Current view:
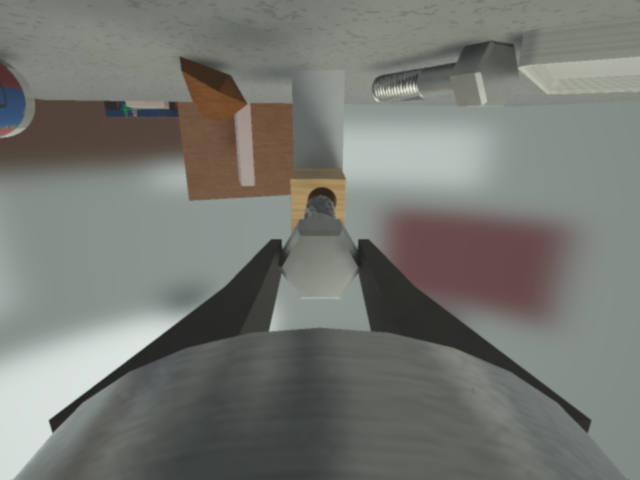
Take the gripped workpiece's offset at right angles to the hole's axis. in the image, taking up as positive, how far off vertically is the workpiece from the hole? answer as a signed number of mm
-1.7 mm
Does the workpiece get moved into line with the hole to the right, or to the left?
right
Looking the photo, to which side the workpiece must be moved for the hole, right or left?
Right
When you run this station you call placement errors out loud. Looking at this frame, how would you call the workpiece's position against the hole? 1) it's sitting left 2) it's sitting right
1
